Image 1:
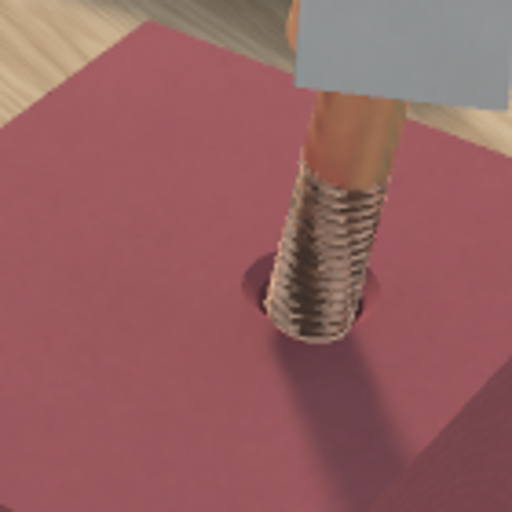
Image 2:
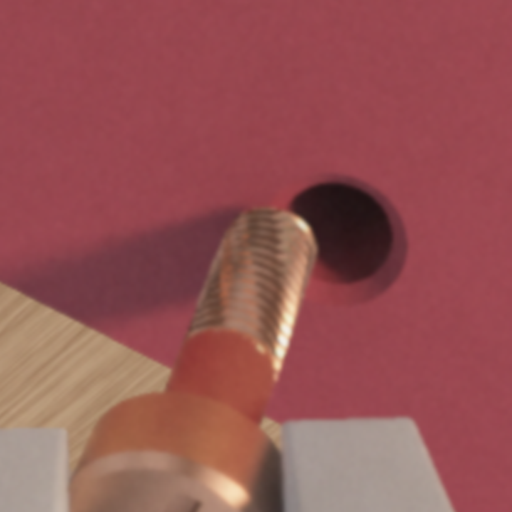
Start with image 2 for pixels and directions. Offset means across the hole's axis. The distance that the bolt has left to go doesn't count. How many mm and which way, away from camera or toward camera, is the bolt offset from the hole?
1.5 mm away from the camera.
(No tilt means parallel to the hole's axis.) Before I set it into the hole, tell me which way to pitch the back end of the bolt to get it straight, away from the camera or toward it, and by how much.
Toward the camera by 8°
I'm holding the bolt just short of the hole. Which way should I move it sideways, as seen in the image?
Right.
